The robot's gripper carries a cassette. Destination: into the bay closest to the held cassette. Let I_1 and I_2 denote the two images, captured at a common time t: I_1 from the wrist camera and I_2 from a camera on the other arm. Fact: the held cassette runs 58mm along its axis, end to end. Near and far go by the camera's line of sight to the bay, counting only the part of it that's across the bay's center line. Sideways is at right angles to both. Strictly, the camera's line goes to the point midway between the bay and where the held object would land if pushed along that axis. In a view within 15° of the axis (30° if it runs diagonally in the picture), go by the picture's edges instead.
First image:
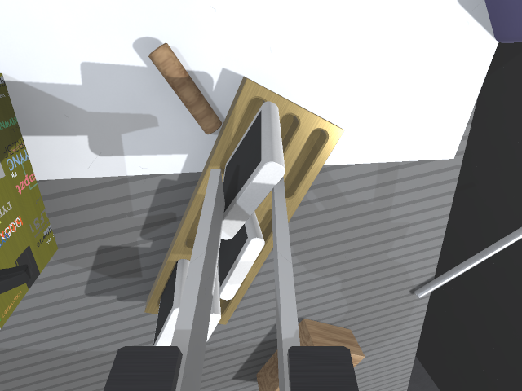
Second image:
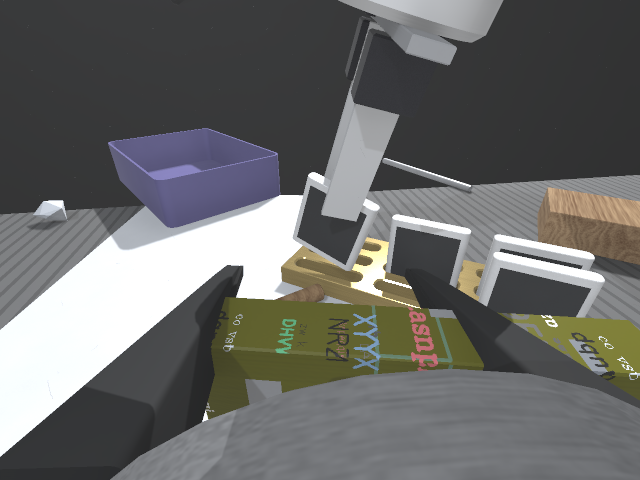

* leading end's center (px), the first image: [249, 139]
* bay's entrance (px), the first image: [242, 140]
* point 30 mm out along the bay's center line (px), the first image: [250, 155]
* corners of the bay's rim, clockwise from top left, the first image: [253, 95], [270, 104], [234, 179], [217, 173]
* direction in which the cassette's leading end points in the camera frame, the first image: [0.00, -0.67, 0.74]
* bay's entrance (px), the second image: [327, 268]
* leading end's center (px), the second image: [322, 252]
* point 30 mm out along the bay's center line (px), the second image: [328, 236]
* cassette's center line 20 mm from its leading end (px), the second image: [328, 233]
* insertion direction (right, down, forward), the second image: [0.00, 0.86, 0.50]
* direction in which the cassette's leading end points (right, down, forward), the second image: [-0.24, 0.73, 0.64]
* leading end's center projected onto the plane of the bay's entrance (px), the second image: [322, 267]
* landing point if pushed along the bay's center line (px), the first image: [246, 133]
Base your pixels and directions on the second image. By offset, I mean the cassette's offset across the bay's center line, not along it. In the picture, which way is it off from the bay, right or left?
left
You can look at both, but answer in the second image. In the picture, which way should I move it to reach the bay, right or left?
right
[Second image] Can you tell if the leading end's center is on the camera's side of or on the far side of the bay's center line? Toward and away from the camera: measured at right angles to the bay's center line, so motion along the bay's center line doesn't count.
far side
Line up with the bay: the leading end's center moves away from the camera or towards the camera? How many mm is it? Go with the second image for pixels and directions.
towards, 2 mm
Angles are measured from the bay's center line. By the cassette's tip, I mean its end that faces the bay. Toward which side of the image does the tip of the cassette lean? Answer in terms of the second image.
Left
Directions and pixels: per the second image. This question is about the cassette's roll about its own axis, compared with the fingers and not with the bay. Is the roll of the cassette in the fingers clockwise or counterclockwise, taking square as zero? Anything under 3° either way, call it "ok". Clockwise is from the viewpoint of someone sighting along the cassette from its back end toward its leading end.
clockwise
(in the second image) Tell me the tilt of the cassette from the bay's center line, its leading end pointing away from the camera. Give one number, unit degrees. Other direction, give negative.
11
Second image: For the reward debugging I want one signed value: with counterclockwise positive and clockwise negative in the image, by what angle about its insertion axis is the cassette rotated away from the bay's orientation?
-2°
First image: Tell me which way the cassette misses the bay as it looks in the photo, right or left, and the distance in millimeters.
Right, 4 millimeters
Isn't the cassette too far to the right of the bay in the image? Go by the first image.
Yes
